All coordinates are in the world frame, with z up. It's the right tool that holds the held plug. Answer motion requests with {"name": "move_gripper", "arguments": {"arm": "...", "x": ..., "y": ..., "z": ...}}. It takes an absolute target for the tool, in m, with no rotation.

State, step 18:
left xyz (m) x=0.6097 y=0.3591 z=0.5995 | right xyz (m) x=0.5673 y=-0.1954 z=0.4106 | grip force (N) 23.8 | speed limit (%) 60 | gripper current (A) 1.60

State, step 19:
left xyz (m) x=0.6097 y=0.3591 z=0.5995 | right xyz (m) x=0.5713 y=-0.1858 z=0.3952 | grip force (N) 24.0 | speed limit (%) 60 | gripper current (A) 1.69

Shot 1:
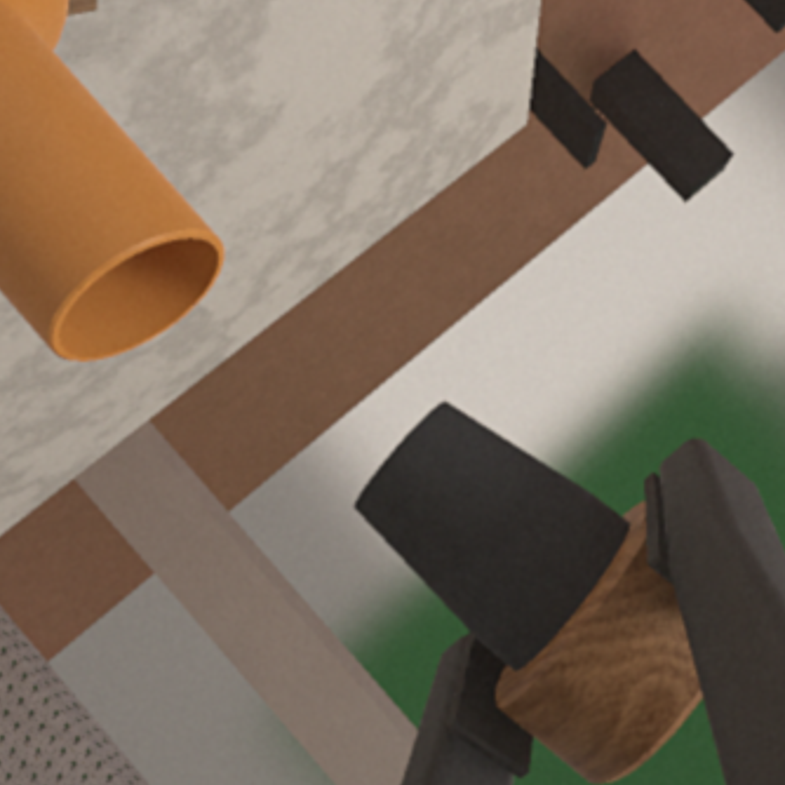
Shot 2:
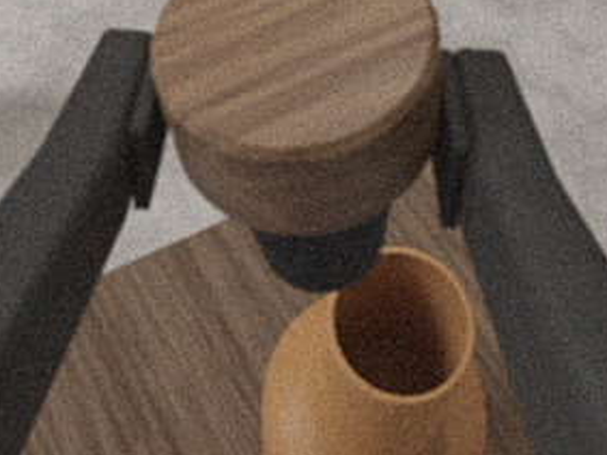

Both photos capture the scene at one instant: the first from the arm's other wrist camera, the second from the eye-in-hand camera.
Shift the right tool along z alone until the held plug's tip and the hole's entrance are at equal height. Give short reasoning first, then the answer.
Now at x=0.5713 y=-0.1858 z=0.3952
Move by x=0.0000 y=0.0000 z=-0.0423
x: 0.5713 + 0.0000 = 0.5713
y: -0.1858 + 0.0000 = -0.1858
z: 0.3952 - 0.0423 = 0.3529
So: {"name": "move_gripper", "arguments": {"arm": "right", "x": 0.5713, "y": -0.1858, "z": 0.3529}}
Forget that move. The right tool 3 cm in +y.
{"name": "move_gripper", "arguments": {"arm": "right", "x": 0.5713, "y": -0.1558, "z": 0.3952}}
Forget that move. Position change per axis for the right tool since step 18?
x=0.0040 y=0.0096 z=-0.0154
